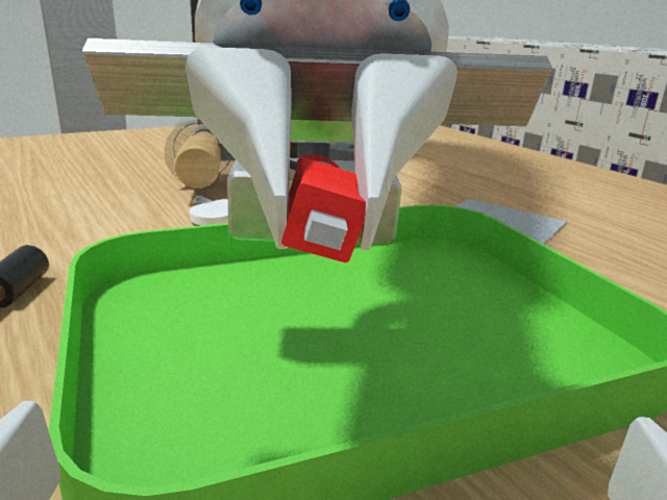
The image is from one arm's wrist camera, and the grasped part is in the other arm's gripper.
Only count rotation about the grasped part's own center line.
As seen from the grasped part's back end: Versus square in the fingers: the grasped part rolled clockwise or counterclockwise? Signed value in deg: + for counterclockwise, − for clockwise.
16
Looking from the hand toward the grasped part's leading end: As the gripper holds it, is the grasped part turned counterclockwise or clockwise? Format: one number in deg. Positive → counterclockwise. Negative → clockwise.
16
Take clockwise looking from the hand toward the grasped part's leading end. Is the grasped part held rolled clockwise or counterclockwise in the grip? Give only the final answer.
counterclockwise
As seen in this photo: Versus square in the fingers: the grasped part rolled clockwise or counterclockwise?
clockwise
